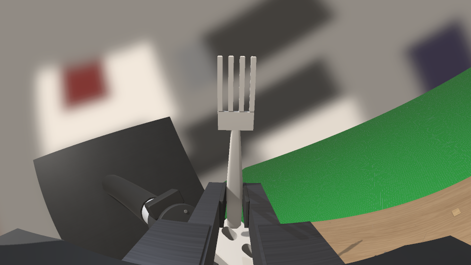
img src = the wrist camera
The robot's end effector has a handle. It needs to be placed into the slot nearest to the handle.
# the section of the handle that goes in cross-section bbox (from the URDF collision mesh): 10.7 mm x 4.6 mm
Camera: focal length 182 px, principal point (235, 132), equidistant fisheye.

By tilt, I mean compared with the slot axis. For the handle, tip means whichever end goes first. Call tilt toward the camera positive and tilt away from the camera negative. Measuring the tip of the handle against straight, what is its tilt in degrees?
+8°

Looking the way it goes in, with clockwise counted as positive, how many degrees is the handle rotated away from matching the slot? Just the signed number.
-40

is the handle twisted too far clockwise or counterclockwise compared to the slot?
counterclockwise

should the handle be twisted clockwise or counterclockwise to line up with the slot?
clockwise

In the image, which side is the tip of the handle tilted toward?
Right

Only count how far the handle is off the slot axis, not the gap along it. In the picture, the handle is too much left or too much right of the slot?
Too much right

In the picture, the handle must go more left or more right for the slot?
More left

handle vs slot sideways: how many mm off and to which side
1.4 mm, right
